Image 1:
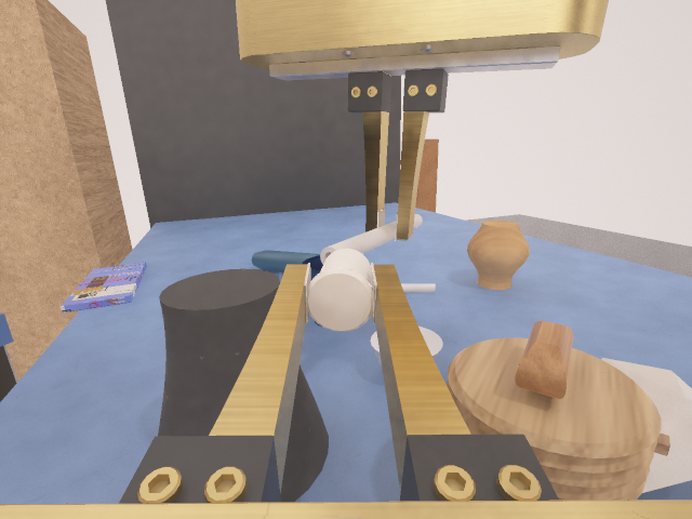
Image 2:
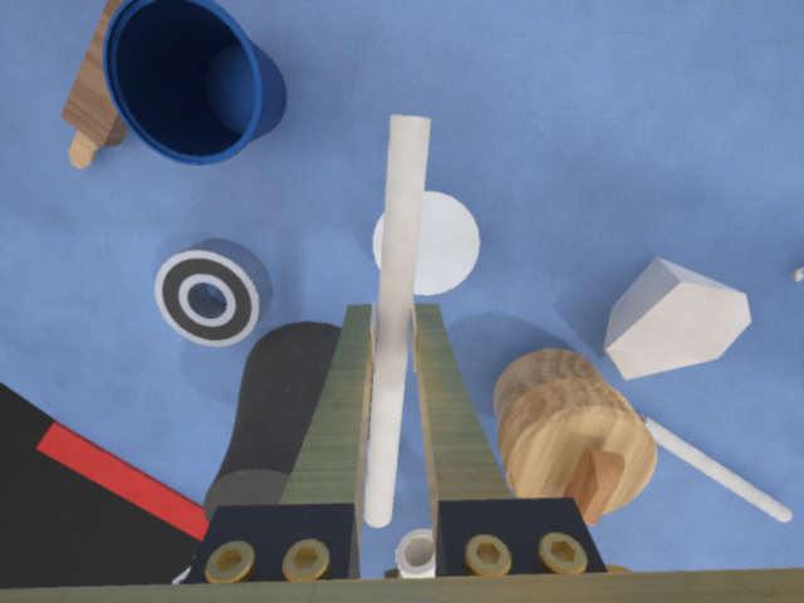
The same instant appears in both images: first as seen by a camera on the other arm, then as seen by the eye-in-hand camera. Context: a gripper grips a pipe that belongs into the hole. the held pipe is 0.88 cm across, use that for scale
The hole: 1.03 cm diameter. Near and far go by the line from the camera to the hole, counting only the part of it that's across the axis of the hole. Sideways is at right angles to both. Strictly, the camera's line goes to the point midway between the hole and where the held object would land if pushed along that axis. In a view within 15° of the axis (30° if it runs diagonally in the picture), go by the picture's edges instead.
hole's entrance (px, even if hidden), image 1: (347, 271)
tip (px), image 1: (329, 257)
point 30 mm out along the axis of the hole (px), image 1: (352, 246)
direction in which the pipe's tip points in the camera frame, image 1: [-0.46, 0.24, -0.86]
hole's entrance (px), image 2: (418, 550)
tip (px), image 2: (377, 515)
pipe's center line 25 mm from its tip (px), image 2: (382, 452)
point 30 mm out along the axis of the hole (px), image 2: (390, 488)
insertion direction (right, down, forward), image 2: [0.30, 0.86, 0.41]
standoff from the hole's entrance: 18.2 mm
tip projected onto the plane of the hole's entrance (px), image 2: (395, 551)
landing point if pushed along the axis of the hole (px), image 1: (323, 274)

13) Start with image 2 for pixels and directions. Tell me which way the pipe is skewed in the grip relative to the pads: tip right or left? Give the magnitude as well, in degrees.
5° left

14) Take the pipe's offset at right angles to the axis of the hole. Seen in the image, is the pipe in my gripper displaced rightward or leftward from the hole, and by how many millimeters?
Leftward, 7.1 mm

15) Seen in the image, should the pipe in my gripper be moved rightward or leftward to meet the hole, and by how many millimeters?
Rightward, 7.1 mm

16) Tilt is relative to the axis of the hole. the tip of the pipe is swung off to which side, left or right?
left

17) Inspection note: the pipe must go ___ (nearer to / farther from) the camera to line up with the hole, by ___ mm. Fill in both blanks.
Nearer to, 4.4 mm

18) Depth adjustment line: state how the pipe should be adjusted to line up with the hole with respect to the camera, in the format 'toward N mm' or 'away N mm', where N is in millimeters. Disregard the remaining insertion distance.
toward 4.4 mm
